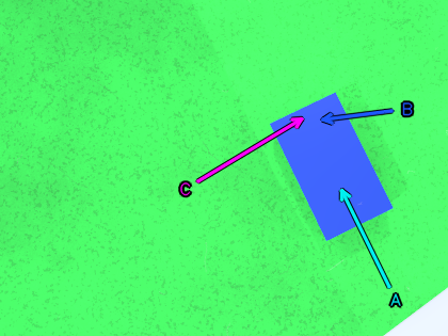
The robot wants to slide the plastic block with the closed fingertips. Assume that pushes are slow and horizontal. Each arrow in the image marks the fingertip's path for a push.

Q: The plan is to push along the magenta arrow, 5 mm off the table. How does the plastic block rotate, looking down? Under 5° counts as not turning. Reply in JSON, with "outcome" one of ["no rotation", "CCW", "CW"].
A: {"outcome": "CW"}
